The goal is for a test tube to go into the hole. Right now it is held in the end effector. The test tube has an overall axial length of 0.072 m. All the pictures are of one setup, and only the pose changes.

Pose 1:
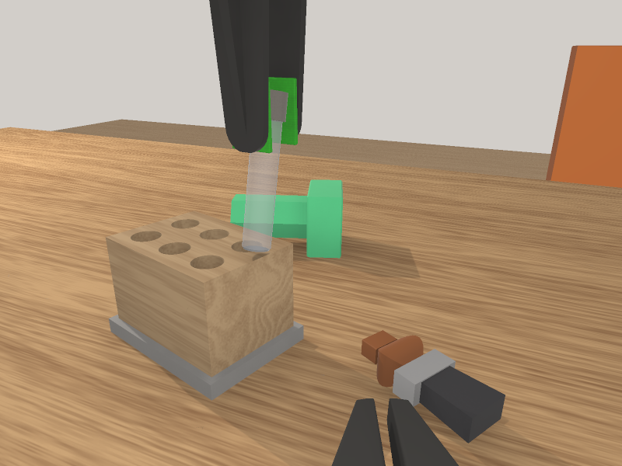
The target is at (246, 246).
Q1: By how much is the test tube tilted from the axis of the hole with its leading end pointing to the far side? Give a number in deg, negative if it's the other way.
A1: -9.4

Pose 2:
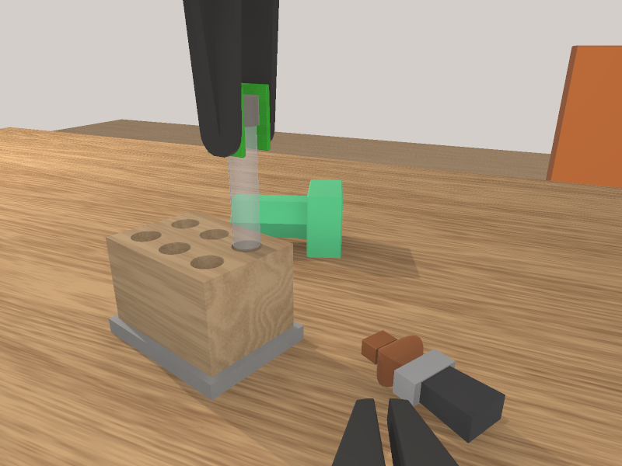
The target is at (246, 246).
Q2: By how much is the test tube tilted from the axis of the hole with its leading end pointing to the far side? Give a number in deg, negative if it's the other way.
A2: 0.0

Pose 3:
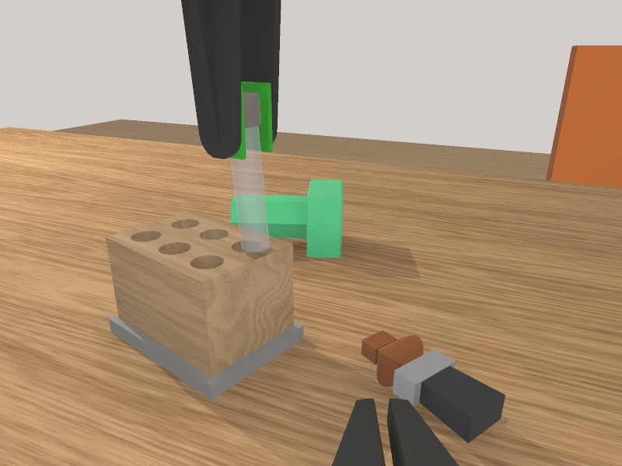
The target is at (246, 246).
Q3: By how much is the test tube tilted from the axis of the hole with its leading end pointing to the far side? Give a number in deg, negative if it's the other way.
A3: 2.4

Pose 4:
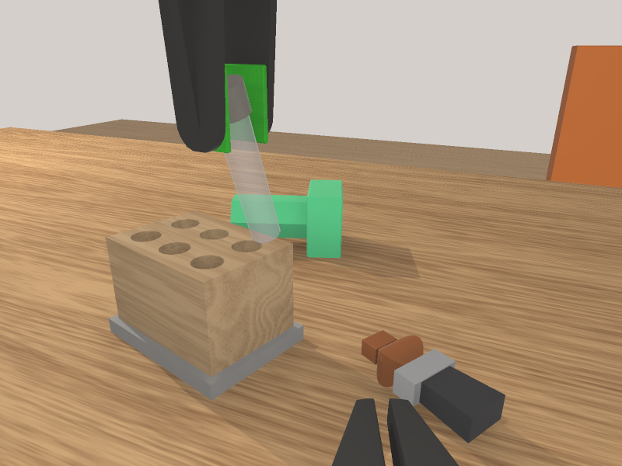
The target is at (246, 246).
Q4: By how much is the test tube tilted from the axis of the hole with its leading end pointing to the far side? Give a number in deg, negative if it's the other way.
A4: 15.8

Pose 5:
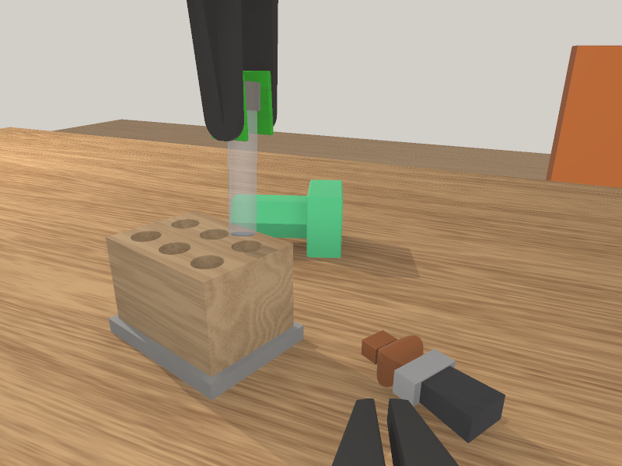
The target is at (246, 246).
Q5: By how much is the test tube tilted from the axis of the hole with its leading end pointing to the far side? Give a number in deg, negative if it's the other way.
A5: -9.5

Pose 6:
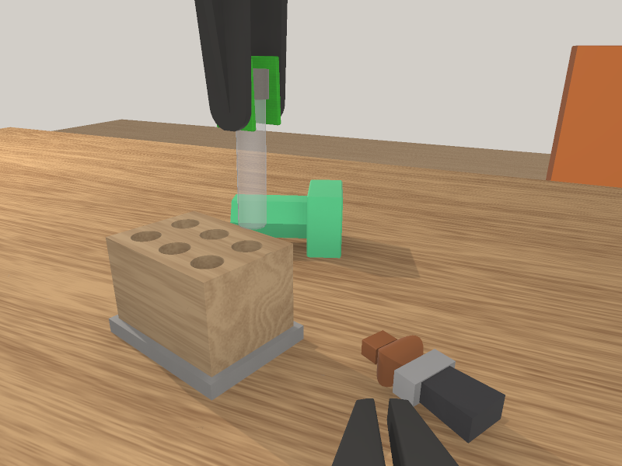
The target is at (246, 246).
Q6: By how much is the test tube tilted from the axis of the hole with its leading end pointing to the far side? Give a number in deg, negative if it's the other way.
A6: -1.5
